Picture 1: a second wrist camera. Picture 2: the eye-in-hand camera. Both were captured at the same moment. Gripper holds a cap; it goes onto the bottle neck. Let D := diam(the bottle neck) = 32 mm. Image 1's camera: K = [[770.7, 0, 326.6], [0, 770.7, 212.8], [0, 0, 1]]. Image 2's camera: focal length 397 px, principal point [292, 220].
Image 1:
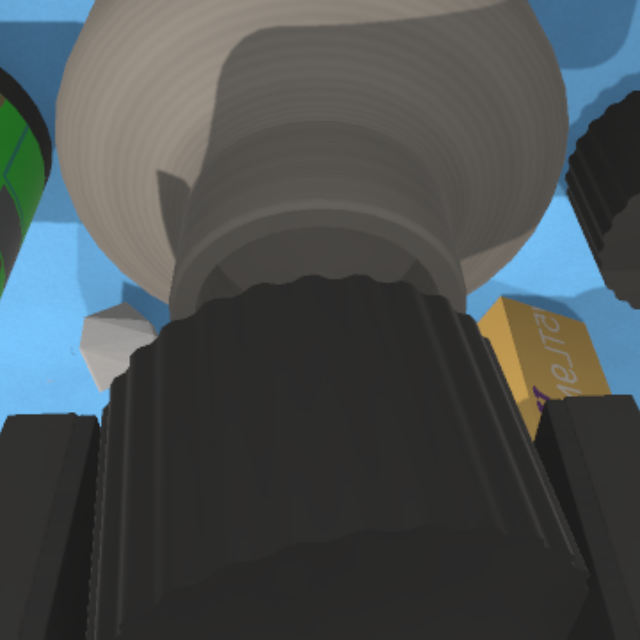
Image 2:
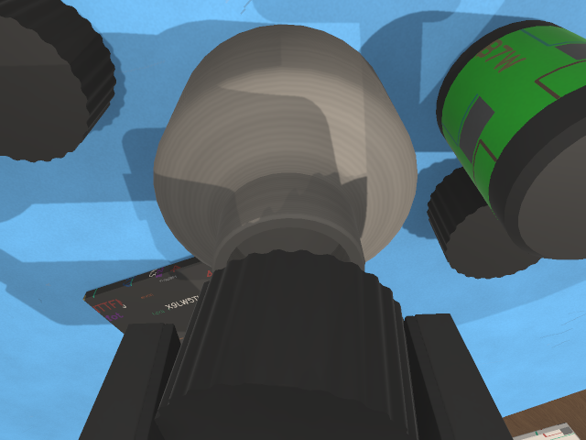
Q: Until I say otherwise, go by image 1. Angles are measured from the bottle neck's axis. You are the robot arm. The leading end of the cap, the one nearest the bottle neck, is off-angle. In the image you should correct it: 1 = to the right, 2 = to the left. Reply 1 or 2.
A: 1
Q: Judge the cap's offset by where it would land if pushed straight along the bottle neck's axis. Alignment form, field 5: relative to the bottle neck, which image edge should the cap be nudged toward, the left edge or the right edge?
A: Right edge
